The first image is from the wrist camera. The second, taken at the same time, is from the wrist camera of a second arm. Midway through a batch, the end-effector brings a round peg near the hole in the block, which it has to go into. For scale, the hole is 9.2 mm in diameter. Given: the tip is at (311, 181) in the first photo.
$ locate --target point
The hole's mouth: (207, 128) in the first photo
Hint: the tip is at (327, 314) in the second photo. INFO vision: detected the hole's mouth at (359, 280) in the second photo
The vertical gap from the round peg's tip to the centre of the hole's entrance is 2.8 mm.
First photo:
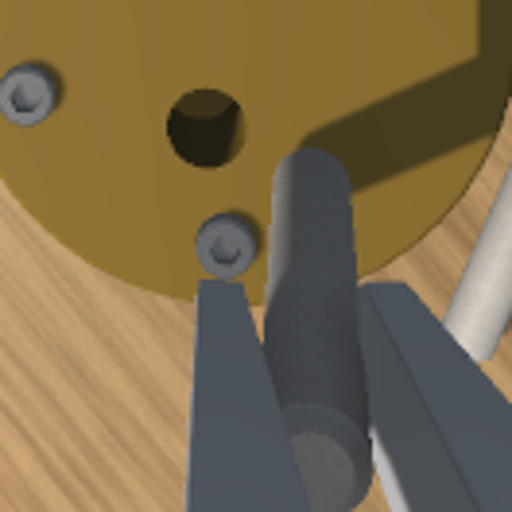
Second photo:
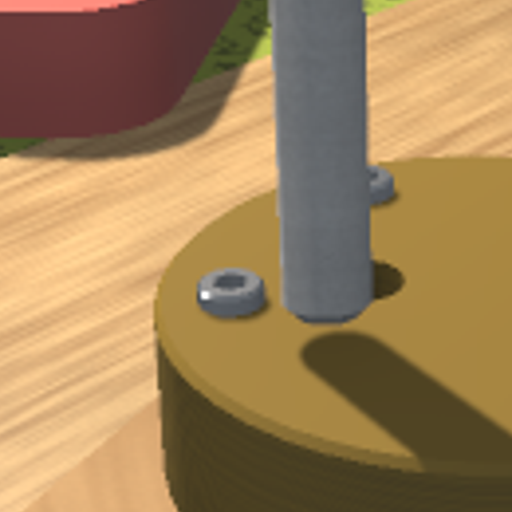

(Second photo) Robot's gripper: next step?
Swing the round peg's tail end 7.3 degrees to the near side, pivoting on its tip. Shift the round peg 3.1 mm right and 12.1 mm to the far side. Then push it straight in.
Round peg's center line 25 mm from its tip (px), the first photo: (312, 288)
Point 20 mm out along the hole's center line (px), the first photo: (217, 202)
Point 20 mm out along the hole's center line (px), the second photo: (356, 94)
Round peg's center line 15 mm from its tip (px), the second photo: (322, 160)
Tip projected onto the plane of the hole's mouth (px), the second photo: (328, 340)
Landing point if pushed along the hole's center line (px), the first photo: (308, 171)
